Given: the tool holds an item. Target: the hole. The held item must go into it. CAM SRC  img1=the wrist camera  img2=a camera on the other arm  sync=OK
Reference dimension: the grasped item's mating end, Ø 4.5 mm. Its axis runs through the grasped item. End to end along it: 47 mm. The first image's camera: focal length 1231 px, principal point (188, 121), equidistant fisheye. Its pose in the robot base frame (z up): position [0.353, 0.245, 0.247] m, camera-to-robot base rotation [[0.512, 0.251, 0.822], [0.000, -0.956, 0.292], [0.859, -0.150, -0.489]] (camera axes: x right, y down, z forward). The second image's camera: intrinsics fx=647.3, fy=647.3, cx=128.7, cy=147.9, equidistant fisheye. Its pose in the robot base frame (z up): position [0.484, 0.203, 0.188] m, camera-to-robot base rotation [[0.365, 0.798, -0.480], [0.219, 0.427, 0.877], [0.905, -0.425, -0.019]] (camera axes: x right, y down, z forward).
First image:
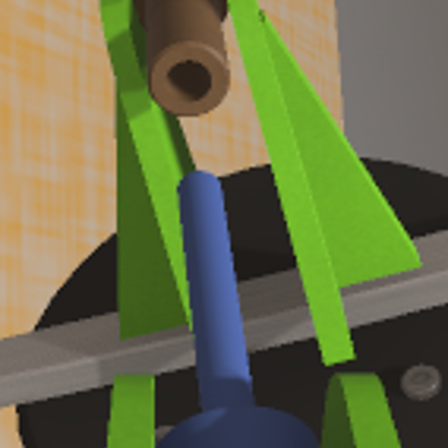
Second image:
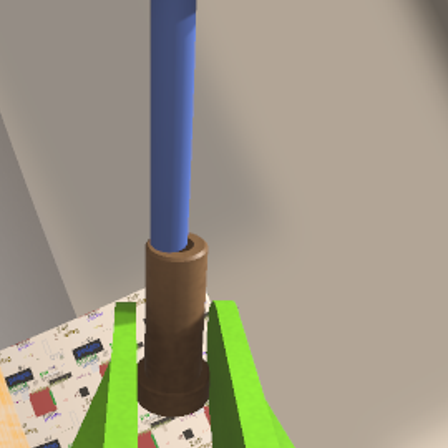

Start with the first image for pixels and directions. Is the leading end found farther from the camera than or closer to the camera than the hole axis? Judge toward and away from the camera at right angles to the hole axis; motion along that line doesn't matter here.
Farther

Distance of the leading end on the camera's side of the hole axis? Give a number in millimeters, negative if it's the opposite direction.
-9

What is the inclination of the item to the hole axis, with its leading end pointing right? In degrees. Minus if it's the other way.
-2

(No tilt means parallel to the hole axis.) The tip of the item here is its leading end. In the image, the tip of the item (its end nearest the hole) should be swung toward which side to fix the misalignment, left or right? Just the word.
right

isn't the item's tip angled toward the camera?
yes

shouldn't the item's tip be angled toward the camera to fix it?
no

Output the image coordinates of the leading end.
(198, 188)

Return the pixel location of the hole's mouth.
(188, 81)

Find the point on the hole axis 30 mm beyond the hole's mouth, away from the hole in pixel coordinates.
(203, 243)

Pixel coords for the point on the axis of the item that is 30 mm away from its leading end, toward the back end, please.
(229, 416)

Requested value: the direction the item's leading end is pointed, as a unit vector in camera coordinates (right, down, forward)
[-0.08, -0.59, 0.80]

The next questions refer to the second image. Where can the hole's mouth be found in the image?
(176, 243)

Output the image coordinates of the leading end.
(168, 241)

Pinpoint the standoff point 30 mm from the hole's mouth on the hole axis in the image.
(180, 19)

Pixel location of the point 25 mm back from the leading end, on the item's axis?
(172, 38)

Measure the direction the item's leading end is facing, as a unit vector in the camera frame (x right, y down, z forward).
[0.01, 0.87, 0.49]

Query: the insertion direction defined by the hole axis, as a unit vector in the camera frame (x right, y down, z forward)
[0.01, 0.94, 0.34]

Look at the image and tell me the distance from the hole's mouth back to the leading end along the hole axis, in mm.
5 mm

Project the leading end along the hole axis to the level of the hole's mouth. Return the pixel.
(167, 279)

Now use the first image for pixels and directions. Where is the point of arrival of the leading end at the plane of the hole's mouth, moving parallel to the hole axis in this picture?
(196, 162)
